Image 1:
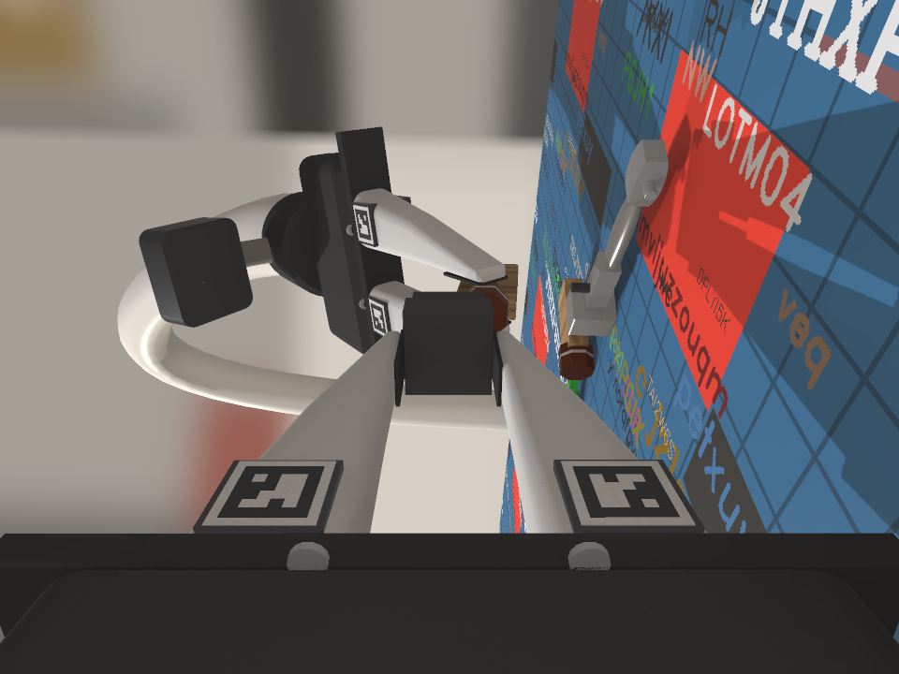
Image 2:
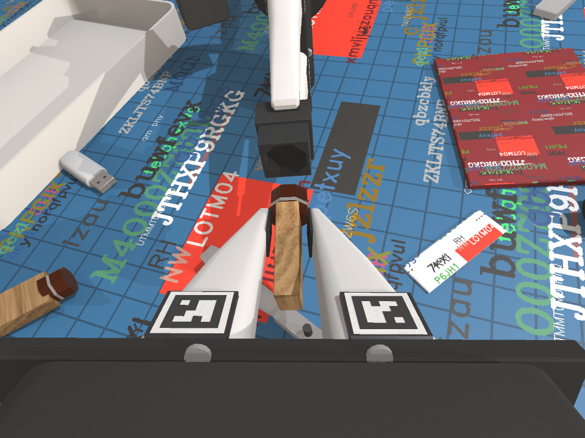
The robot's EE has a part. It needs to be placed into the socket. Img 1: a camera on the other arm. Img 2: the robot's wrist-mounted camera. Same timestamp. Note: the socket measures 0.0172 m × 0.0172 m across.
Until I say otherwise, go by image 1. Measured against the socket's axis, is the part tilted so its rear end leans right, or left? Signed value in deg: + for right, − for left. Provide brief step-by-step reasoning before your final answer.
Tip at (483, 316)
30 mm back along its center line: (489, 288)
If it were straight, that would be at (478, 289)
The difference has a component of 10.7 px right
At about 2.79 px/mm, that's 10.7 / 2.79 = 3.8 mm
Its rear end leans asin(3.8 / 30) = 7° that way, so its tip points left
Answer: 7
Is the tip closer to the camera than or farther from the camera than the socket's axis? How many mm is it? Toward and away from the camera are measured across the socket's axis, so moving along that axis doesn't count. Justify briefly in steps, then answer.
Image 1: tip at (483, 316), socket at (448, 324)
Image 2: tip at (289, 193), socket at (285, 160)
Let g be the gap along the axis, d the offset away from image 1's camera, and s the offset to the right in image 1
s ≈ 10.9 mm
In image 1 it looks 2.3 mm out along the axis: 0.34 g - 0.94 d + 0.09 s = 2.3
In image 2 it looks 13.7 mm out along the axis: 0.71 g - 0.02 d + 0.7 s = 13.7
Solving: g = 8.6 mm, d = 1.7 mm
Answer: farther, 1.7 mm
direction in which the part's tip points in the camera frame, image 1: [-0.13, 0.38, -0.92]
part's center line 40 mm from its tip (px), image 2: (289, 283)
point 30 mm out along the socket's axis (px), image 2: (284, 219)
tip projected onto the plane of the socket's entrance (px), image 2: (289, 178)
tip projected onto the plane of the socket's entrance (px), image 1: (485, 325)
